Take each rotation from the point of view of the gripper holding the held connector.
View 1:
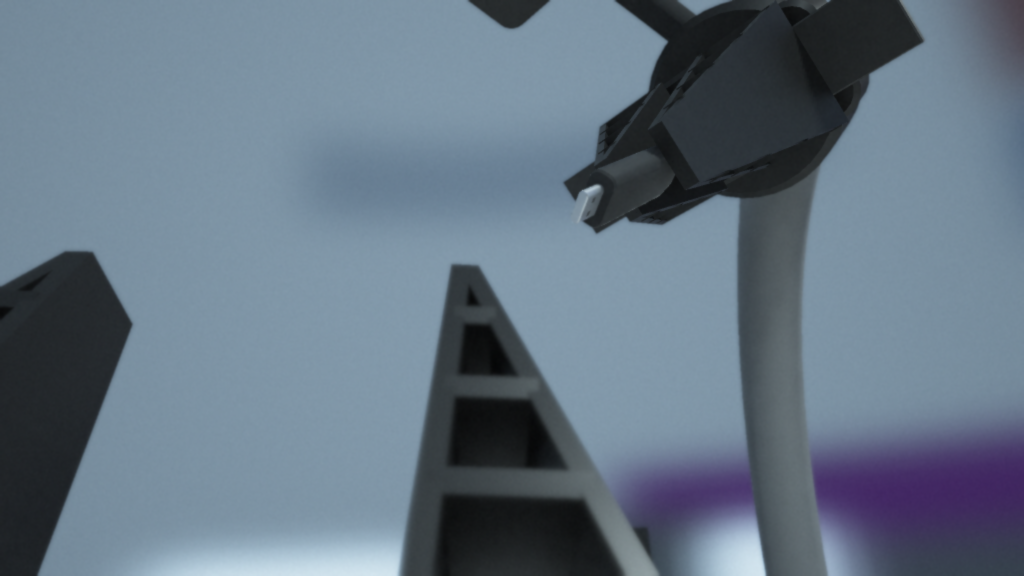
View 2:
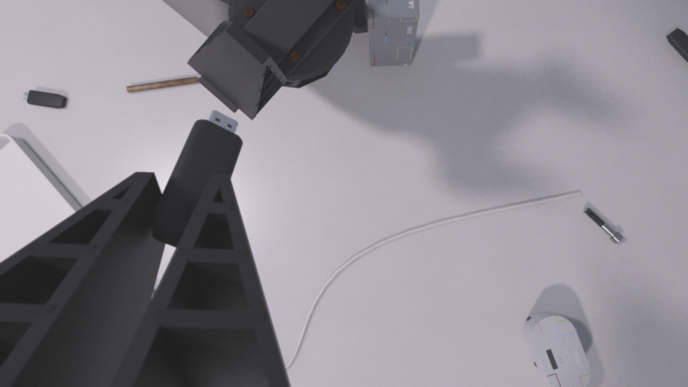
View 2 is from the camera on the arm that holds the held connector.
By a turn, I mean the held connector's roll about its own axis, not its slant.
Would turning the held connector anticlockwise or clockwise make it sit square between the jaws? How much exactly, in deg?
anticlockwise, 32°
